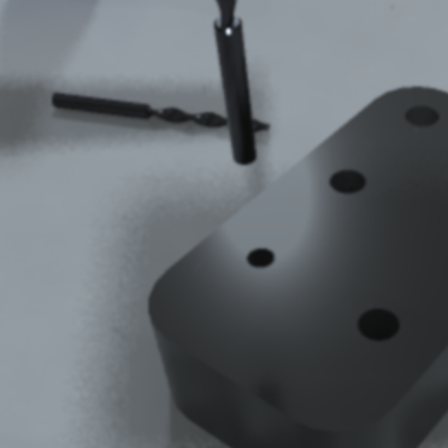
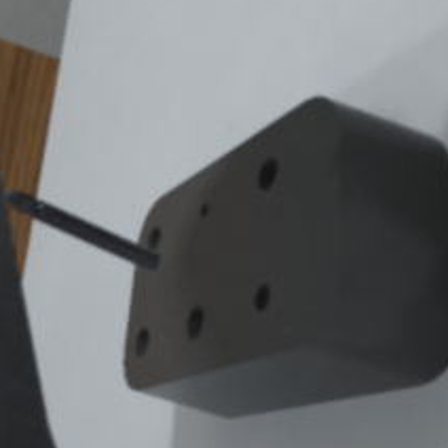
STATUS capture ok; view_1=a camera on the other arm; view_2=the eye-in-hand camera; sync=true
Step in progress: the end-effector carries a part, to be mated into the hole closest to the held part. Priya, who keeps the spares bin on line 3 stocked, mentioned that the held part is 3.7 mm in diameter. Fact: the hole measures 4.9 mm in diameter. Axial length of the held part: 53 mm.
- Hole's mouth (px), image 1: (260, 257)
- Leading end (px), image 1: (245, 158)
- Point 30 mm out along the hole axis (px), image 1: (244, 109)
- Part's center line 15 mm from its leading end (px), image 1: (234, 78)
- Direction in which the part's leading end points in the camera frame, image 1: [-0.02, 0.52, 0.86]
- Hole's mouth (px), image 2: (262, 297)
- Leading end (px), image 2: (155, 262)
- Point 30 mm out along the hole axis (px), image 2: (109, 248)
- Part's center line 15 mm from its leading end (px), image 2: (81, 229)
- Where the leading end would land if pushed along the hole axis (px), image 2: (264, 298)
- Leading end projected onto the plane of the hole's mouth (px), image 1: (256, 259)

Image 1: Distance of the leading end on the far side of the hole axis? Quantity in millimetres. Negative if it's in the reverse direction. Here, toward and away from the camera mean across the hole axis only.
-0.3

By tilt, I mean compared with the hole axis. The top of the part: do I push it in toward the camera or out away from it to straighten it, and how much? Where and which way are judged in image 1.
Out away from the camera, 7 degrees

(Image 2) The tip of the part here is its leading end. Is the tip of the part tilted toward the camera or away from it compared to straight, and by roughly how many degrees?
Away from the camera, 3°

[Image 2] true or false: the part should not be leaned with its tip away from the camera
true
